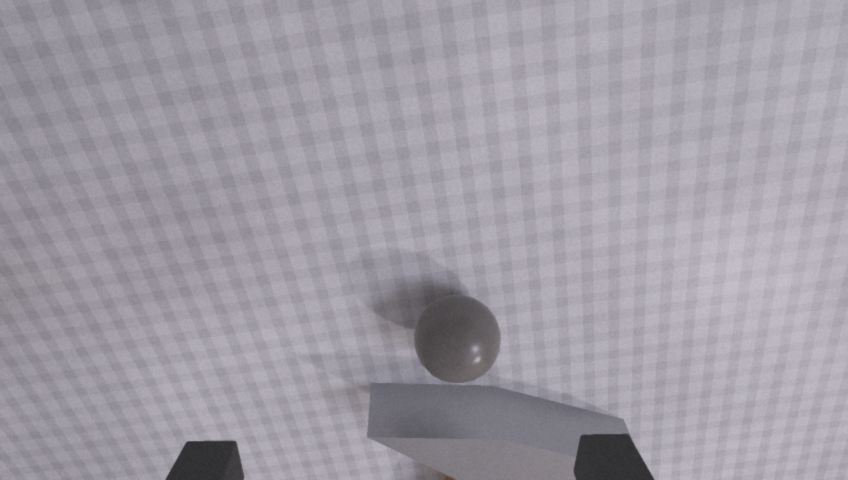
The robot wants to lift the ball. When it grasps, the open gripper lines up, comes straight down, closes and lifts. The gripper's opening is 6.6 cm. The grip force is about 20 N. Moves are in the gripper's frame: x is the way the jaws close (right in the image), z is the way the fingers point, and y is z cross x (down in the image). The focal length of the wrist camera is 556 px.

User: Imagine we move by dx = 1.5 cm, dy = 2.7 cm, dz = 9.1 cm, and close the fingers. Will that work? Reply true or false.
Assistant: true

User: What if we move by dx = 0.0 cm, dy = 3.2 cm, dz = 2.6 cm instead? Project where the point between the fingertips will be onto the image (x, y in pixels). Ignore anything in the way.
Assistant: (410, 460)

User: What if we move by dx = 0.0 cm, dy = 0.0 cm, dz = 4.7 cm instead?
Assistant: (409, 315)

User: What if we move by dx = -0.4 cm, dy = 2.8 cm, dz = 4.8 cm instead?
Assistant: (395, 390)

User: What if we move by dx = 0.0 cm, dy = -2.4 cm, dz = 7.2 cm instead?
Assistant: (408, 195)

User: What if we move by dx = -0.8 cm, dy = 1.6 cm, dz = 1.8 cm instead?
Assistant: (374, 442)

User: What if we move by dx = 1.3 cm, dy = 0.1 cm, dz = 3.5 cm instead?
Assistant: (461, 345)
